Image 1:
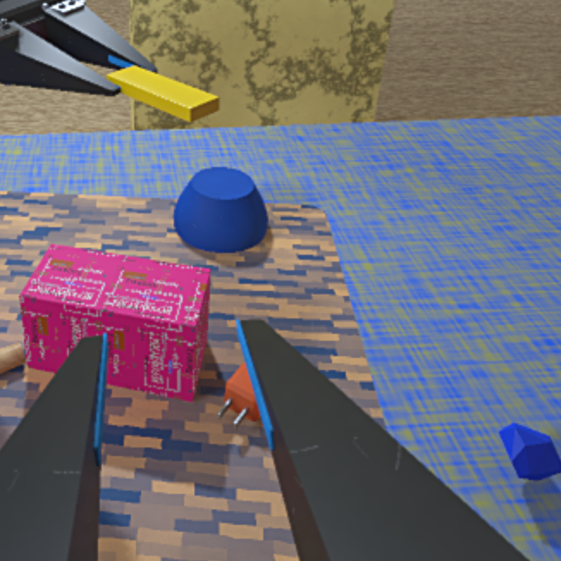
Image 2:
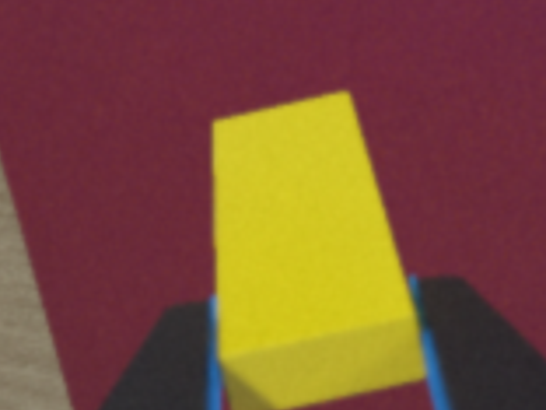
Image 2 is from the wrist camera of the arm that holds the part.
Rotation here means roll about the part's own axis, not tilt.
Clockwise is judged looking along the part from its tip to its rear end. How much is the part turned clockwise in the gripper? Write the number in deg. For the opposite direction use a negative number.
6
